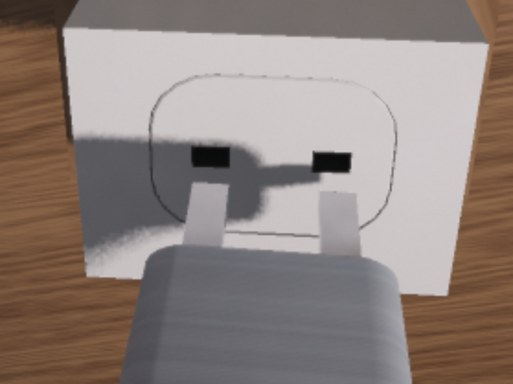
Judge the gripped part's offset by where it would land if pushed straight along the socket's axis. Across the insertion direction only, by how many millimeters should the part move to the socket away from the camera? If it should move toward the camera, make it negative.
-2 mm

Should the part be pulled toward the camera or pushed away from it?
pulled

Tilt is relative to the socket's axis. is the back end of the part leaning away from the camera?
yes
